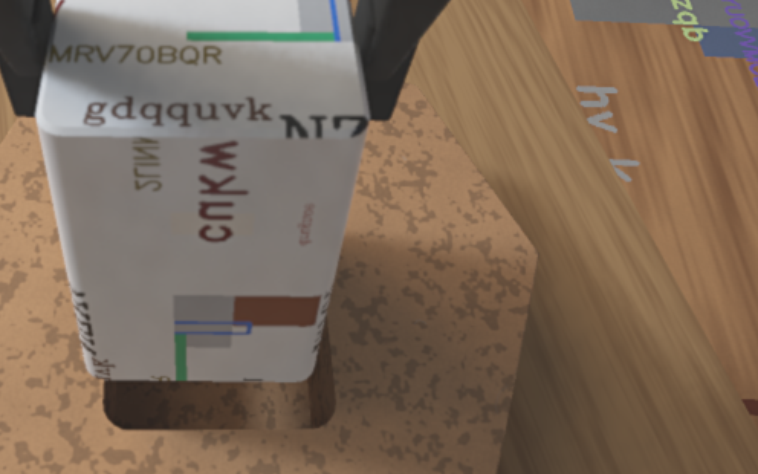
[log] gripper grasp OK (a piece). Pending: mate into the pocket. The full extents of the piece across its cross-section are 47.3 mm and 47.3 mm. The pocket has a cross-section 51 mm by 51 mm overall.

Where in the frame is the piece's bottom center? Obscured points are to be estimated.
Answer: [200, 283]
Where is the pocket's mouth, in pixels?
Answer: [217, 318]
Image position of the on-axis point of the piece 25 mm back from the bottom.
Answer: [201, 216]
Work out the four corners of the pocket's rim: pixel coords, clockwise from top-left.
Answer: [111, 222], [317, 222], [338, 429], [101, 430]
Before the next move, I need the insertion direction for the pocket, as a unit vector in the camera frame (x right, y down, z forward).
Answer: [-0.02, 0.57, 0.82]
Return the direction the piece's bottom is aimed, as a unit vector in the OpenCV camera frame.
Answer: [0.00, 0.66, 0.76]
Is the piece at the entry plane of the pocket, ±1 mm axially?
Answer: no
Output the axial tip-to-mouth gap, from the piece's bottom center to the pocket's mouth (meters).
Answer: 0.0120
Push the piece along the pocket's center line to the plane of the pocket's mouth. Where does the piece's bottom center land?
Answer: [199, 306]
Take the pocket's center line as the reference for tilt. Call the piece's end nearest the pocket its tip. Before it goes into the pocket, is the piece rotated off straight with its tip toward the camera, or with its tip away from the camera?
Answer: It's rotated with its tip toward the camera.
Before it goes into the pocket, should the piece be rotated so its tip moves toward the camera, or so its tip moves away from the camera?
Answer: It should be rotated so its tip moves away from the camera.
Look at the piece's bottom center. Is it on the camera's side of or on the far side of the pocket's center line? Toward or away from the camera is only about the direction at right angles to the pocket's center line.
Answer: far side
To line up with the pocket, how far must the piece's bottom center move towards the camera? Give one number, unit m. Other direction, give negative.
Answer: 0.0028
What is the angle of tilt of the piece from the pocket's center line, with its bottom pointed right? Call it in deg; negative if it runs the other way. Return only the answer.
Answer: 1
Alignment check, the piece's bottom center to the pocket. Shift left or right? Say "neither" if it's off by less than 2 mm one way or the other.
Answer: right
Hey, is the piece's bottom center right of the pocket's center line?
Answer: no
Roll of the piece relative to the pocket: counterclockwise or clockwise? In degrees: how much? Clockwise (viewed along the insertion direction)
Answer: 1° clockwise
